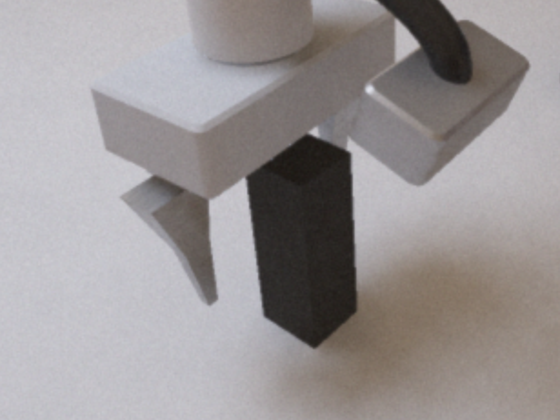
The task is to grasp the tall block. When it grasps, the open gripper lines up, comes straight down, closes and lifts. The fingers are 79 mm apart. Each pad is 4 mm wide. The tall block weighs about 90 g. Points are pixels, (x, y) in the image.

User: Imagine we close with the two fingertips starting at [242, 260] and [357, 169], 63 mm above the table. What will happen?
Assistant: It's held firmly, and lifts cleanly.
